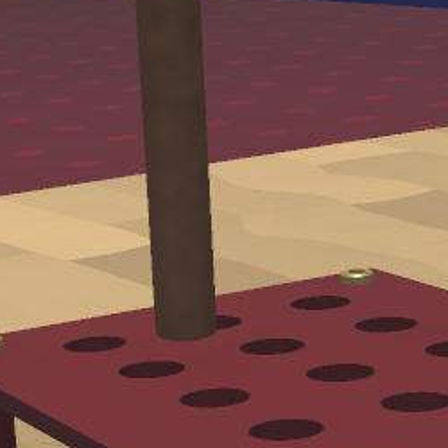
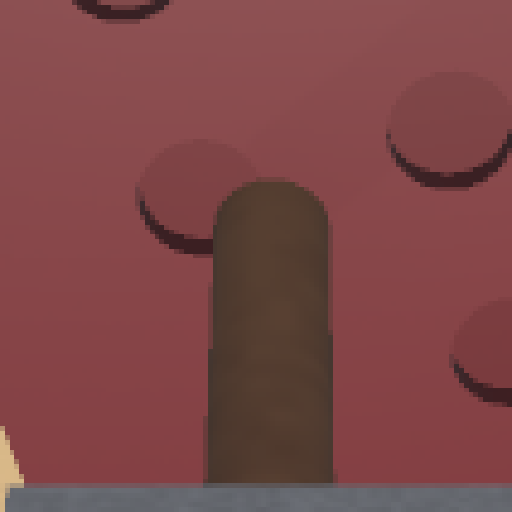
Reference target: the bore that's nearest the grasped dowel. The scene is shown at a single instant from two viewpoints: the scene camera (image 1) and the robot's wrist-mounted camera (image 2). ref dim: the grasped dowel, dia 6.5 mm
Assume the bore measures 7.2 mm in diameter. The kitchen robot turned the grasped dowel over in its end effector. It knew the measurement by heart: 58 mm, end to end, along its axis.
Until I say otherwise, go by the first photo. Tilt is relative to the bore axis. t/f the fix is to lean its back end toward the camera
false

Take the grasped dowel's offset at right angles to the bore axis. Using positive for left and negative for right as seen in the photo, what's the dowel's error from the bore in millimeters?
-4.0 mm

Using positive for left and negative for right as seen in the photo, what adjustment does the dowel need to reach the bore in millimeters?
+4.0 mm

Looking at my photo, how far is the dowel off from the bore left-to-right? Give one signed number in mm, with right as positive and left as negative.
+4.0 mm
